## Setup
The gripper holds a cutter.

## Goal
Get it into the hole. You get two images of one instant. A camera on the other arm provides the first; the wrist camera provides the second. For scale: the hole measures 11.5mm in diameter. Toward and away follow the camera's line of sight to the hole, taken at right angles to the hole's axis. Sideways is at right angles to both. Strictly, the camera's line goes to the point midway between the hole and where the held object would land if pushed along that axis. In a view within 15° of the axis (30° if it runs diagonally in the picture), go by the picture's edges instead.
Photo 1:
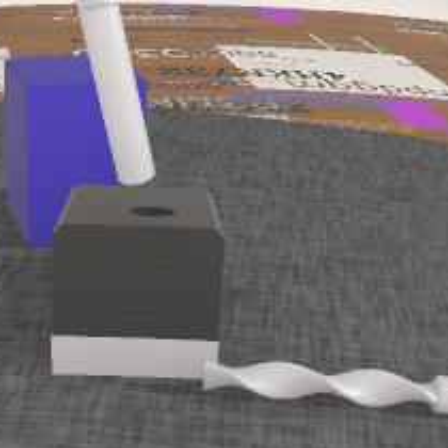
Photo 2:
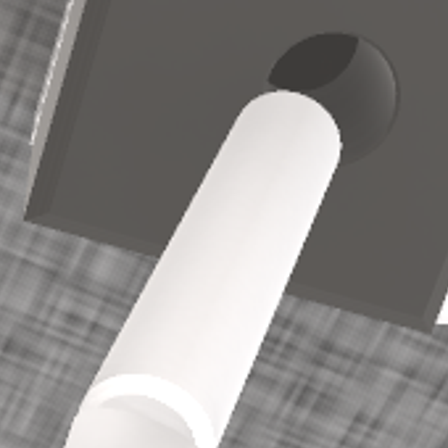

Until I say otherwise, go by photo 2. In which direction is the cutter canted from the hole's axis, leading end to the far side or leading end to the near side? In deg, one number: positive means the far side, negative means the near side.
-2
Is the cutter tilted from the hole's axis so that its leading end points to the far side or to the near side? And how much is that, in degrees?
near side, 2°
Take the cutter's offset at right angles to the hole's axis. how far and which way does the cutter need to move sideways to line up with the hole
4 mm right
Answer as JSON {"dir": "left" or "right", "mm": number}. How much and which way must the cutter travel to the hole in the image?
{"dir": "right", "mm": 4}
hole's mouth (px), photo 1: (152, 211)
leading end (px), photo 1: (137, 179)
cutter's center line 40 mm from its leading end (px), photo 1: (102, 25)
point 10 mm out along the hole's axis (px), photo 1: (153, 172)
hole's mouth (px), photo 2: (330, 99)
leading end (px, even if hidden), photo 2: (288, 137)
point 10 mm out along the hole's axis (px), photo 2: (344, 131)
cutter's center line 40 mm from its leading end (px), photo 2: (163, 396)
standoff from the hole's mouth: 8 mm
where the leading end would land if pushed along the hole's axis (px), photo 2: (279, 111)
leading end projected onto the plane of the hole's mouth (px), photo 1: (136, 212)
